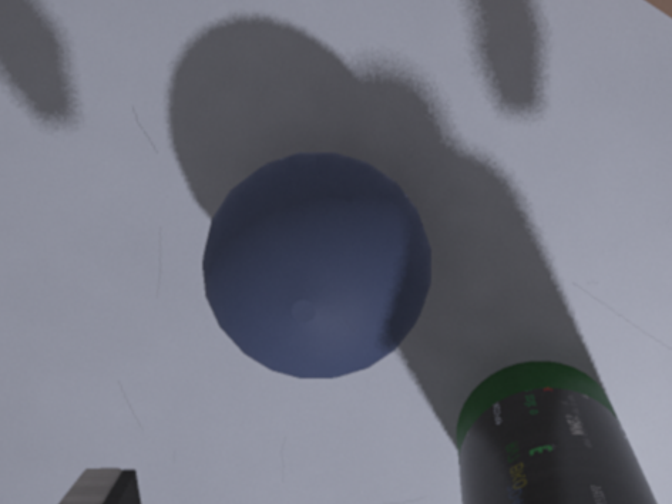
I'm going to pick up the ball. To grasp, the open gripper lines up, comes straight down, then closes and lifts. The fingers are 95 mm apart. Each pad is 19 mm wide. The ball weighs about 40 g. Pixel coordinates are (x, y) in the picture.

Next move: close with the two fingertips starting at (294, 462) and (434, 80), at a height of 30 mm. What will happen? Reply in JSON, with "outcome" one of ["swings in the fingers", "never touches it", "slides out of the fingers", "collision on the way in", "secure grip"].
{"outcome": "secure grip"}
